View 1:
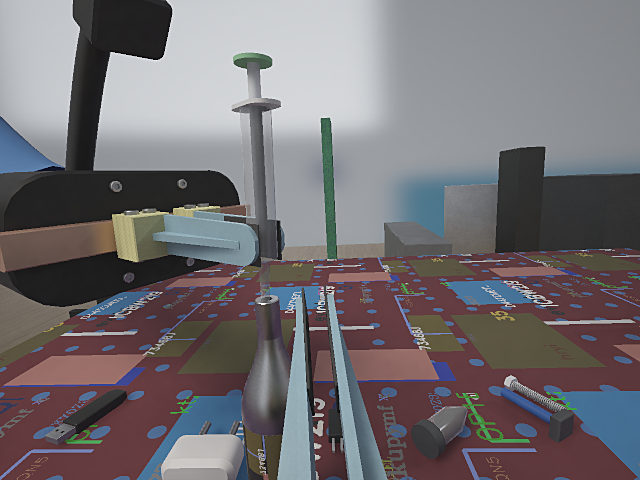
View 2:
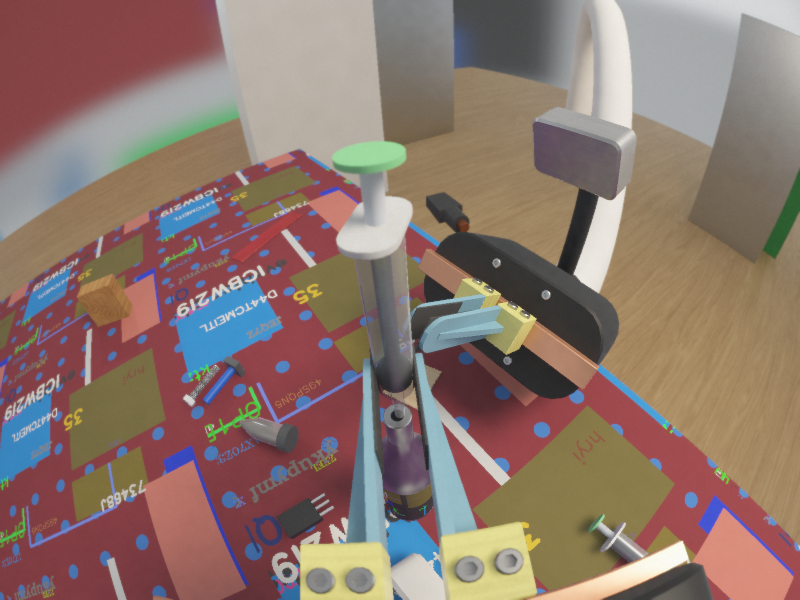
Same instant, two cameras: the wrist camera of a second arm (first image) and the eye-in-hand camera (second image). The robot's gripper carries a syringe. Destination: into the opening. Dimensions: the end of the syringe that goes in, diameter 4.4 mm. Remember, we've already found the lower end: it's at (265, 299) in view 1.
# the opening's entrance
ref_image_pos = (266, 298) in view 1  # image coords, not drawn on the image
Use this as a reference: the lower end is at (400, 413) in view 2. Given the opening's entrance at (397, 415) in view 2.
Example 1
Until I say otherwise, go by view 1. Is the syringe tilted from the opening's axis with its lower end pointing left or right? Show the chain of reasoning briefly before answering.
Lower end at (265, 299)
50 mm back along its center line: (259, 175)
If it were straight, that would be at (255, 175)
The difference has a component of 4.1 px right
At about 2.66 px/mm, that's 4.1 / 2.66 = 1.5 mm
Its top leans asin(1.5 / 50) = 2° that way, so its lower end points left
Answer: left

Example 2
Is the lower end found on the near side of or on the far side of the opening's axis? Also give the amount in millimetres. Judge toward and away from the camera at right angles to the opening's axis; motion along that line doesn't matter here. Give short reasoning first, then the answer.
View 1: lower end at (265, 299), opening at (266, 298)
View 2: lower end at (400, 413), opening at (397, 415)
Let g be the gap along the axis, d the offset away from view 1's camera, and s the offset to the right in view 1
s ≈ -0.4 mm
In view 1 it looks -0.1 mm out along the axis: 0.95 g + 0.33 d = -0.1
In view 2 it looks 0.4 mm out along the axis: 0.47 g - 0.59 d + 0.66 s = 0.4
Solving: g = 0.2 mm, d = -0.9 mm
Answer: near side, 0.9 mm

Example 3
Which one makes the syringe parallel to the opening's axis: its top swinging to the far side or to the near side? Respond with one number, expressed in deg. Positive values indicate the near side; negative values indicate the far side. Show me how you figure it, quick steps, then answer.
If it were straight, the syringe would be seen about 71° from end-on
It's seen about 69° from end-on
Its top leans 71 - 69 = 2° to the near side, so its lower end points to the far side
Answer: -2
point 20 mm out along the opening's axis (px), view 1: (262, 251)
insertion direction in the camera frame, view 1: [0.05, 0.98, 0.18]
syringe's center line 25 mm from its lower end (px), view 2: (394, 371)
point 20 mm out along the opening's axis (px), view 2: (392, 385)
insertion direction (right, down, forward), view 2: [0.05, 0.72, 0.70]
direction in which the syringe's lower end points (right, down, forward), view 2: [0.06, 0.74, 0.67]
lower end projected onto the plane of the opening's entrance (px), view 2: (400, 414)
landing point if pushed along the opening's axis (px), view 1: (265, 299)

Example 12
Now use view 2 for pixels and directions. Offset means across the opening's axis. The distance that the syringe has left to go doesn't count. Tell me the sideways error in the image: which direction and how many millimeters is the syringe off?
Right, 1.1 mm

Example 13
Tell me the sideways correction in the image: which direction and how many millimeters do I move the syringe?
Left, 1.1 mm
